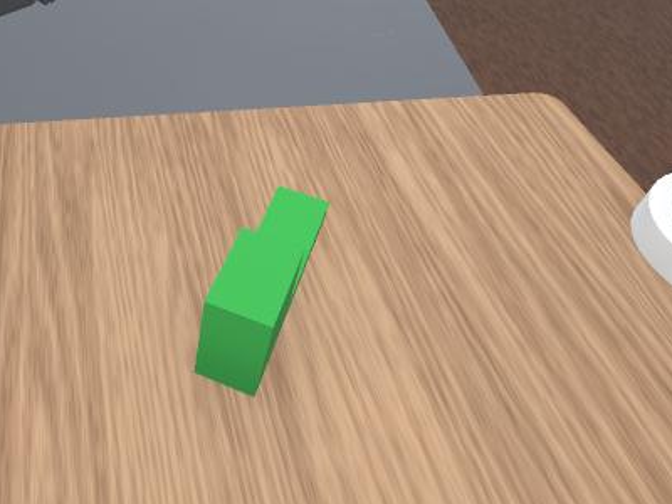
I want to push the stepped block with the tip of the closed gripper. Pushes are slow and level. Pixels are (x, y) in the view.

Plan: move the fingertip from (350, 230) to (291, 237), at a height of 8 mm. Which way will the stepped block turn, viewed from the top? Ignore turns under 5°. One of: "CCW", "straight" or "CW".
CCW
